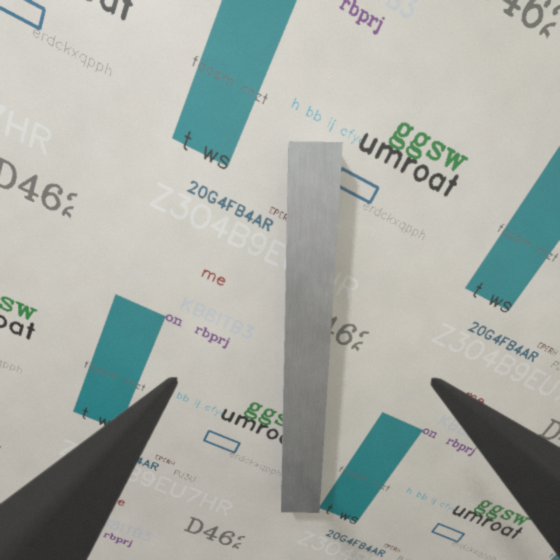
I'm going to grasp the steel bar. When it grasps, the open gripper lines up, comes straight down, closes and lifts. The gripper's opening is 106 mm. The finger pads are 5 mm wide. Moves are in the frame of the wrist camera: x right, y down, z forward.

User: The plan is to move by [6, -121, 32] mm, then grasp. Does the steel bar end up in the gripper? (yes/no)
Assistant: no

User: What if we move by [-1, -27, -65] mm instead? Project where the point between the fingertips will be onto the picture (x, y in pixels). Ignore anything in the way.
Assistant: [335, 371]

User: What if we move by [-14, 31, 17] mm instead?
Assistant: [271, 430]
